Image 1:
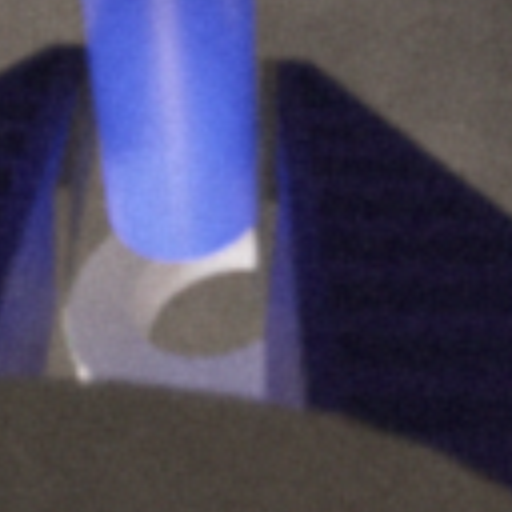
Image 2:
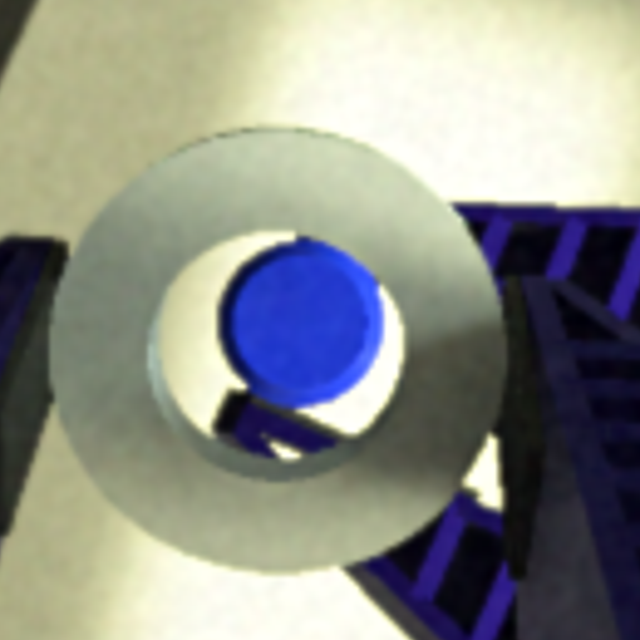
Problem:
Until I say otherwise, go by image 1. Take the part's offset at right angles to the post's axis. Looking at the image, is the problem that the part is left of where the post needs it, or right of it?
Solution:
It's right of it.

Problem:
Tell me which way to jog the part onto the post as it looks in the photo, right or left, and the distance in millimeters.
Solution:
Left, 3.0 millimeters

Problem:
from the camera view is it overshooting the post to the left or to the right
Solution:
to the right

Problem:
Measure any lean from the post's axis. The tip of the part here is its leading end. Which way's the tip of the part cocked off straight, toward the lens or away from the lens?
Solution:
Away

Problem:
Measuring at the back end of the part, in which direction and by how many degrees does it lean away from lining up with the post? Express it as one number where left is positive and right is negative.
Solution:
-11.1°

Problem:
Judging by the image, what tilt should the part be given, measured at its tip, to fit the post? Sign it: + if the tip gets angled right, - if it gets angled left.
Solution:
11.1°
